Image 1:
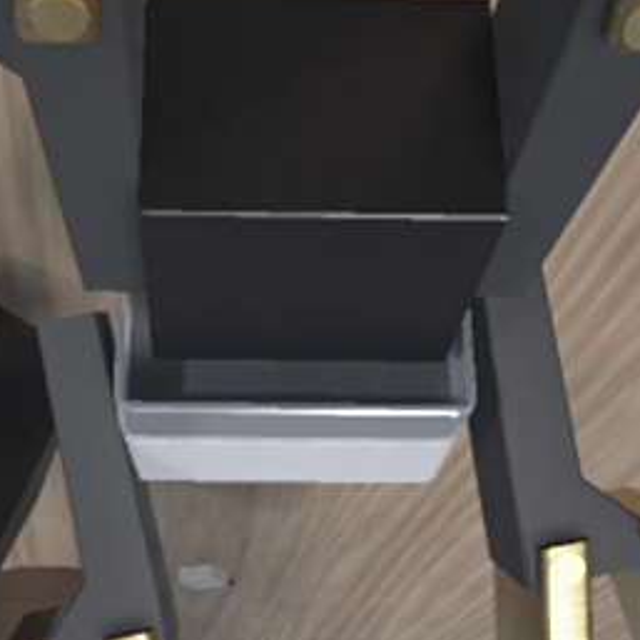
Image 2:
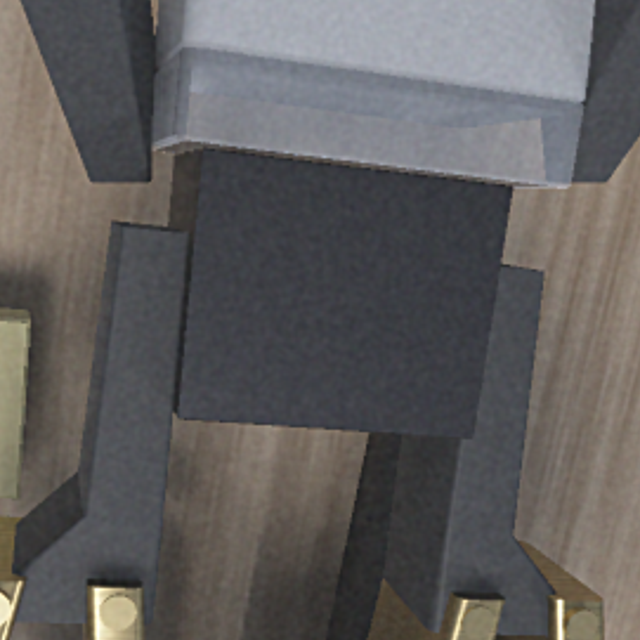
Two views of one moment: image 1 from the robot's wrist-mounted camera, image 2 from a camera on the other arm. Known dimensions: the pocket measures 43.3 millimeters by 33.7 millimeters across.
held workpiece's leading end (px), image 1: (296, 265)
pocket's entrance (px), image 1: (293, 284)
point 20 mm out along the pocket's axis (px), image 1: (308, 188)
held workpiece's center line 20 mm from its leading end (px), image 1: (311, 167)
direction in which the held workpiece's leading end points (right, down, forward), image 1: [-0.02, 0.28, 0.96]
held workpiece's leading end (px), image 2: (332, 169)
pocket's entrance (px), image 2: (340, 167)
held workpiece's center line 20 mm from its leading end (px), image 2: (313, 326)
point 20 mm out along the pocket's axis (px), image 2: (320, 327)
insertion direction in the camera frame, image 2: [0.11, -0.97, -0.23]
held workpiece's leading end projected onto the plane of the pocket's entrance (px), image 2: (332, 167)
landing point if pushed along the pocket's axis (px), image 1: (296, 266)
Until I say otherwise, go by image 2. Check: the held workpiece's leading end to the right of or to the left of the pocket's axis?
left
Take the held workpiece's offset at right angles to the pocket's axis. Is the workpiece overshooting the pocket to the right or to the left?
left
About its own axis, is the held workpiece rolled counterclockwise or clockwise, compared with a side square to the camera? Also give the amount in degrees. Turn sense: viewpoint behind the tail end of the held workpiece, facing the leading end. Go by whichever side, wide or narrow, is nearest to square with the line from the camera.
15° clockwise
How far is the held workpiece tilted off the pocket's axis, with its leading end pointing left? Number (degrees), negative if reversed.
0
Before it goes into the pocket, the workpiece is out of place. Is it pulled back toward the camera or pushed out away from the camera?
Pushed out
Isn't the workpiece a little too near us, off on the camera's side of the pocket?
No
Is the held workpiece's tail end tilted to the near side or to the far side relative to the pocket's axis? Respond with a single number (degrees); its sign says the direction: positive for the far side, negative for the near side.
0
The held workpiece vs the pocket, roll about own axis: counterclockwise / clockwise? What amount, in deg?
0°
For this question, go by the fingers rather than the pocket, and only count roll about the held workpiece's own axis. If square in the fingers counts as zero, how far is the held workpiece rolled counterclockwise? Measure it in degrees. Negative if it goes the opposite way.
0
